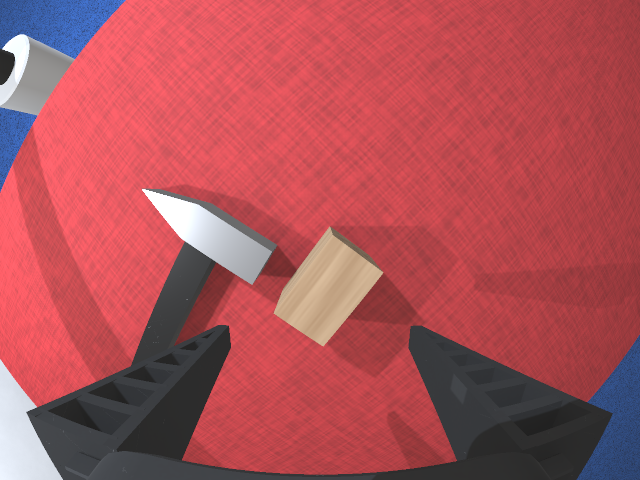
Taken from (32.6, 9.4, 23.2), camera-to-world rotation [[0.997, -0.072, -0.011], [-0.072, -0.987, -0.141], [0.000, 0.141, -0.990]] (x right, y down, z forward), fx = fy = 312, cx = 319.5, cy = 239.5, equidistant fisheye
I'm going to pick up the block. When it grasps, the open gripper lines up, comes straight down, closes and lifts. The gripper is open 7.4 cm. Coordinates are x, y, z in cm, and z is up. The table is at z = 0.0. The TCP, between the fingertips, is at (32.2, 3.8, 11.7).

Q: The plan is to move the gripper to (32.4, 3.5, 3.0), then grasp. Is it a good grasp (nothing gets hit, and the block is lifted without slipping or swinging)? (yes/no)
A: yes
